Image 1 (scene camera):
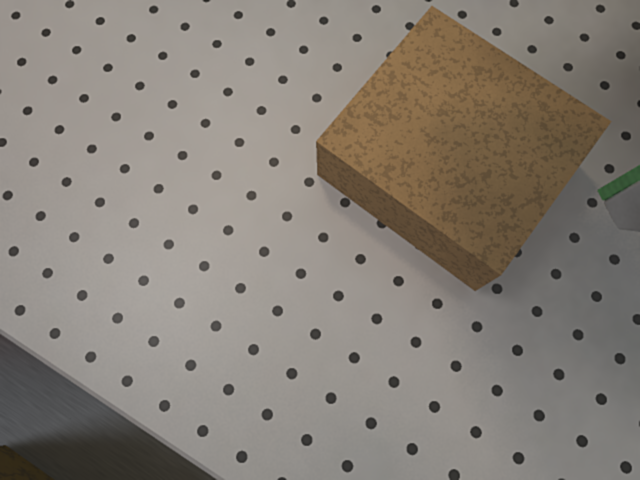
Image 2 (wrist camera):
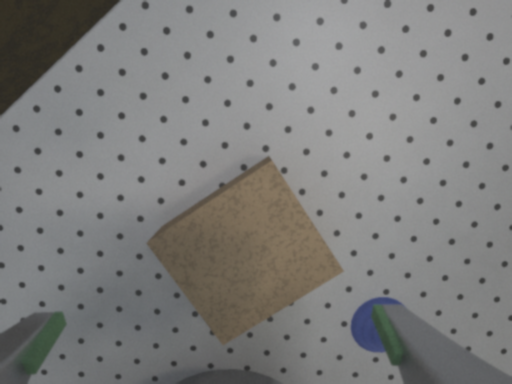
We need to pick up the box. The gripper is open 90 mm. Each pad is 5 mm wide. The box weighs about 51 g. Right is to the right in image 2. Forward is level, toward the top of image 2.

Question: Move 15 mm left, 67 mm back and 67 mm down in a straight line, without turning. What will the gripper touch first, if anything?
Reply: Nothing
